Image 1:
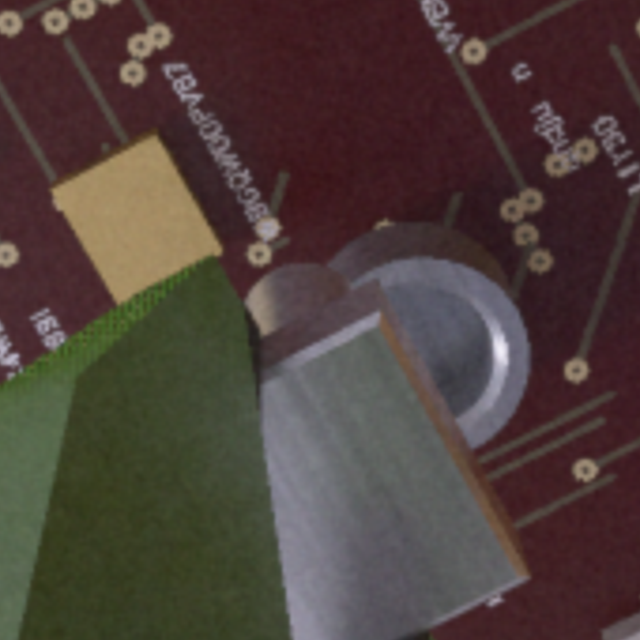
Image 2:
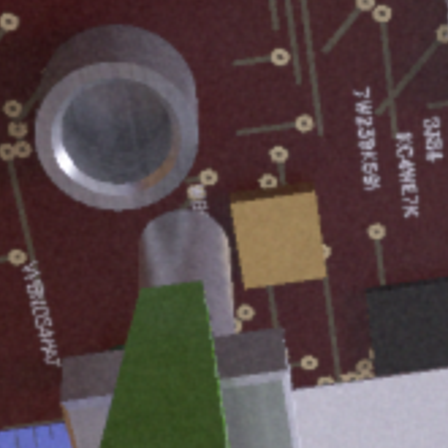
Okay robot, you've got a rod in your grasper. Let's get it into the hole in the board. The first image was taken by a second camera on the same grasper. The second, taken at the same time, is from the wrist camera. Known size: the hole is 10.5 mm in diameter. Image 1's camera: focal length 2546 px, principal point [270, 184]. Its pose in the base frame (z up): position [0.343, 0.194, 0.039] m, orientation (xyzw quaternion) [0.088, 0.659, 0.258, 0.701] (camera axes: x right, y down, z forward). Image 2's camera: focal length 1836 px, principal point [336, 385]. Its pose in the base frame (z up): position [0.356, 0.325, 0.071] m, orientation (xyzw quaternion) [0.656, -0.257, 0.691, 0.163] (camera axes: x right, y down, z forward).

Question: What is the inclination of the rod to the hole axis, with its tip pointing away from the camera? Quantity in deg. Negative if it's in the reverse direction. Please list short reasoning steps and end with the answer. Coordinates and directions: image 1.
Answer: Tip at [304, 320]
30 mm back along its center line: [312, 481]
If it were straight, that would be at [319, 492]
The difference has a component of 12.3 px nearer to the camera
At about 16.83 px/mm, that's 12.3 / 16.83 = 0.7 mm
Its rear end leans asin(0.7 / 30) = 1° that way, so its tip points further from the camera
=> 1

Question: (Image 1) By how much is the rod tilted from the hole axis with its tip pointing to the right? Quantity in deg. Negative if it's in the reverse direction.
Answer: 0

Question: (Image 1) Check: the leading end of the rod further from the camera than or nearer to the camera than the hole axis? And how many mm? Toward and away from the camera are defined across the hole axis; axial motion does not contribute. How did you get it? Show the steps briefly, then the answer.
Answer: Image 1: tip at [304, 320], hole at [421, 361]
Image 2: tip at [183, 246], hole at [116, 137]
Let g be the gap along the axis, d the offset away from image 1's camera, and s the offset to the right in image 1
s ≈ -7.5 mm
In image 1 it looks -4.3 mm out along the axis: 0.34 g + 0.94 d + 0.06 s = -4.3
In image 2 it looks 9.7 mm out along the axis: 0.43 g - 0.9 d - 0.12 s = 9.7
Solving: g = 6.8 mm, d = -6.5 mm
=> nearer, 6.5 mm
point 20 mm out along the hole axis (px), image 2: [113, 239]
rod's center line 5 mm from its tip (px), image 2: [184, 273]
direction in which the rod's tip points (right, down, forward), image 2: [-0.09, -0.56, 0.82]
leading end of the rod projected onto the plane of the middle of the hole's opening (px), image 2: [182, 212]
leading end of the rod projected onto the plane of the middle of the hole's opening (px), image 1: [301, 289]
